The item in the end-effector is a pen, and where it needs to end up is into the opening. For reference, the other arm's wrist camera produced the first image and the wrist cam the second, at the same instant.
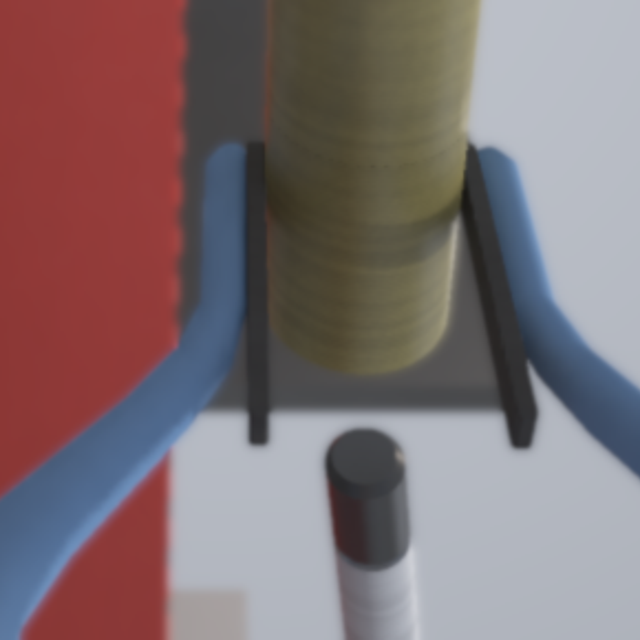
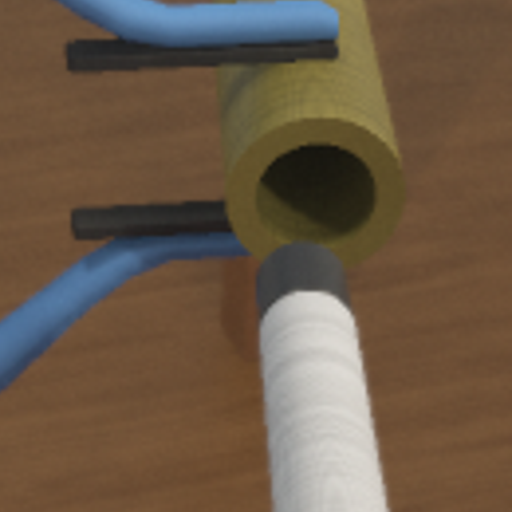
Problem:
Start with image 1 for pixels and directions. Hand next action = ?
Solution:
Swing the pen's tail end 7° left, pivoting on its leading end. Move the pen 2.2 mm left and 2.7 mm farther from the camera. Then slide it straight in.
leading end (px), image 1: (364, 455)
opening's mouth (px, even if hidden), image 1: (354, 298)
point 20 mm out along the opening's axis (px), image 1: (345, 434)
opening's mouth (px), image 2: (315, 198)
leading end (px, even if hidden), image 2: (300, 279)
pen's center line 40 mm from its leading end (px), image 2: (326, 484)
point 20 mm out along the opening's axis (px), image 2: (331, 297)
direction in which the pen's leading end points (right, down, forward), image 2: [0.01, -0.48, 0.88]
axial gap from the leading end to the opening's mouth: 19.4 mm
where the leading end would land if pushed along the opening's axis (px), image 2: (287, 184)
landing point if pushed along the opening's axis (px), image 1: (374, 322)
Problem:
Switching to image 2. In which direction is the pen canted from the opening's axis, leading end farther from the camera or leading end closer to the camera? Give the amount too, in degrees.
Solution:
farther, 7°
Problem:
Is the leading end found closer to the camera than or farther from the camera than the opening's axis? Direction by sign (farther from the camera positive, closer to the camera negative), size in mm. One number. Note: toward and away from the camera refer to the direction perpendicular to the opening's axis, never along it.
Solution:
-2.2
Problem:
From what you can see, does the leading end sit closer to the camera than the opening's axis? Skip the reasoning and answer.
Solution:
yes
